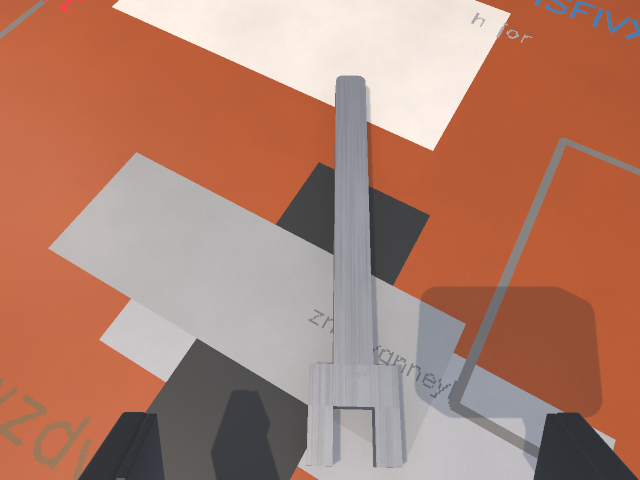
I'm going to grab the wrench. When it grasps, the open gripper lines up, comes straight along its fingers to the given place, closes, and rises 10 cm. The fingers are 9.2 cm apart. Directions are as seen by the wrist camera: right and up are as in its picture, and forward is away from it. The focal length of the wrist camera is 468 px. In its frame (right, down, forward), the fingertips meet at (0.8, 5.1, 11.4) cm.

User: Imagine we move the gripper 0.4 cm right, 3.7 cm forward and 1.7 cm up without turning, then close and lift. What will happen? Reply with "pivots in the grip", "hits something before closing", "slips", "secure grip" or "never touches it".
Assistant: never touches it

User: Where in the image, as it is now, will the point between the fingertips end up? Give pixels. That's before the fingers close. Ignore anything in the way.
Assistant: (355, 347)

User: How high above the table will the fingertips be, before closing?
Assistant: 1.7 cm

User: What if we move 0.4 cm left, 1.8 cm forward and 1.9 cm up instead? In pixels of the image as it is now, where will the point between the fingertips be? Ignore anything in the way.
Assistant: (332, 355)

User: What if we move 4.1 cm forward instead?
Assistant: (343, 394)

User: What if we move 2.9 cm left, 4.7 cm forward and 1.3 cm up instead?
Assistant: (258, 349)
